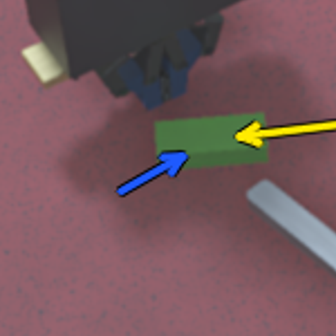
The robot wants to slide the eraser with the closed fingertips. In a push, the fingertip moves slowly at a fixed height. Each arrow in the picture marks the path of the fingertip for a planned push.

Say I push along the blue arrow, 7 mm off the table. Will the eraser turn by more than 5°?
Yes
